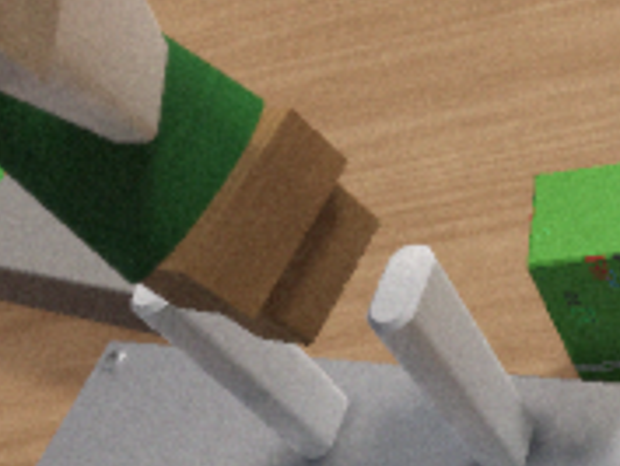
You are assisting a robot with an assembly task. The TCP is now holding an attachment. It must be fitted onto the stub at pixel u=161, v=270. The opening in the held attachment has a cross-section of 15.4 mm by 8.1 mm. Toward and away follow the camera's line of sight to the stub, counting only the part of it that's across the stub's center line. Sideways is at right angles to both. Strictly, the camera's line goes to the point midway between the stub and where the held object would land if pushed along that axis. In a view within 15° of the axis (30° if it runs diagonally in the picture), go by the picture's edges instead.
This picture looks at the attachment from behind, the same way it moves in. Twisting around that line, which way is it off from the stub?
Clockwise.
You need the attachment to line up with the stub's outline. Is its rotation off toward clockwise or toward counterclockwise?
It's off toward clockwise.
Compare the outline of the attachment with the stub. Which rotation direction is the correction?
Counterclockwise
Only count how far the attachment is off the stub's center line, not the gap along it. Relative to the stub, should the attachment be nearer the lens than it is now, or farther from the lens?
Farther
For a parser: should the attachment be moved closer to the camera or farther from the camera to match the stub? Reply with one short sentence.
It should be moved farther from the camera.
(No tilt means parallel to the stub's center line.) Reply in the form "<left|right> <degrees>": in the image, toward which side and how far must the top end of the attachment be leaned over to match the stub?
right 11
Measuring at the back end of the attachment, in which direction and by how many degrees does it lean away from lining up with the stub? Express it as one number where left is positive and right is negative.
+11°
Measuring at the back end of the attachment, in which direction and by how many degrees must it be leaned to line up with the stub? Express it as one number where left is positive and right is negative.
-11°
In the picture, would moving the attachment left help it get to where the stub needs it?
Yes
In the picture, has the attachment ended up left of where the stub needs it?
No
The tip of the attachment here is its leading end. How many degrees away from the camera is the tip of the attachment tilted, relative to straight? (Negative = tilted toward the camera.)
-12°
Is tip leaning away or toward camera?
toward
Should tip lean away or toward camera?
away
